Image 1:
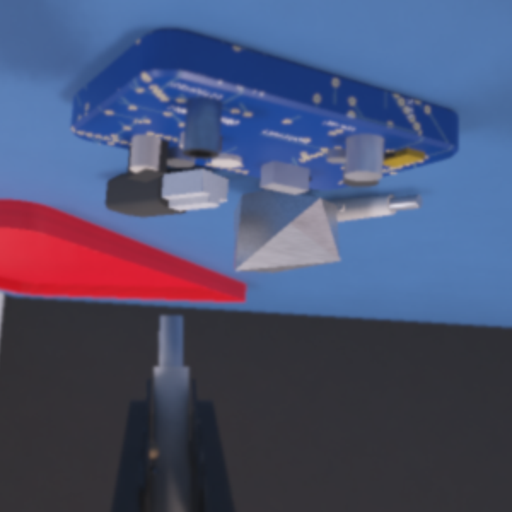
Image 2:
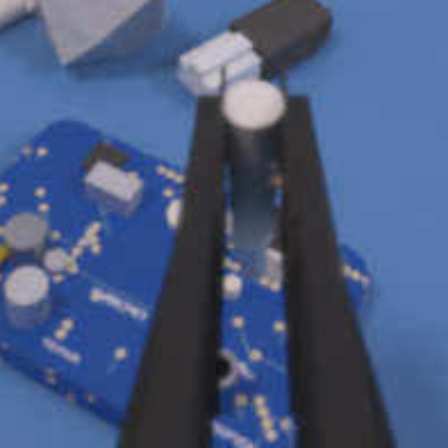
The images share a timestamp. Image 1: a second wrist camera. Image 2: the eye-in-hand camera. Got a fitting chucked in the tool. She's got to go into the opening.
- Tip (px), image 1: (171, 316)
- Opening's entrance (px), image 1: (200, 153)
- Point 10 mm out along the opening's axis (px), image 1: (196, 207)
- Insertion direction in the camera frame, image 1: [0.08, -0.99, 0.14]
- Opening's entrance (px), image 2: (218, 367)
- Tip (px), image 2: (252, 267)
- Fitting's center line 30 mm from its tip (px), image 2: (253, 128)
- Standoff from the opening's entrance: 30.0 mm
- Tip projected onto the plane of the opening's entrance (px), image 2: (237, 377)
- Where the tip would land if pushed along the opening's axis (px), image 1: (184, 150)
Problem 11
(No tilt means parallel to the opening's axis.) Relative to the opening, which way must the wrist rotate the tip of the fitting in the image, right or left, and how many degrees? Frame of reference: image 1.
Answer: Right, 4.5 degrees
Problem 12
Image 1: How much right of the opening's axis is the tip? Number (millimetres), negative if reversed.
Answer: -3.0
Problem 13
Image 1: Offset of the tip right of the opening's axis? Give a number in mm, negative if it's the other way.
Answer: -3.0
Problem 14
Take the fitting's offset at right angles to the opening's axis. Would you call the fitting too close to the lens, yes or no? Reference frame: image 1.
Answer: Yes
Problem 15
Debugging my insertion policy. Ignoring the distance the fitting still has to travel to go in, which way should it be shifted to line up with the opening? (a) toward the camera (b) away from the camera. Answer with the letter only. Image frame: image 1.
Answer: b
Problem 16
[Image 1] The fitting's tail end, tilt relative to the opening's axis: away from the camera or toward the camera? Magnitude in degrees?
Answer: Toward, 0.4°
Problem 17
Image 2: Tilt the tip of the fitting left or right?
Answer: Left
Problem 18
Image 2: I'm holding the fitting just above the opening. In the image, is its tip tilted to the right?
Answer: Yes
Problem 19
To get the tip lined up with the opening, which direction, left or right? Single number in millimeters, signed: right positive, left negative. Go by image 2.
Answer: -3.2
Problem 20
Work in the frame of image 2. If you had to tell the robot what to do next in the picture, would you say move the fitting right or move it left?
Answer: I'd say move it left.
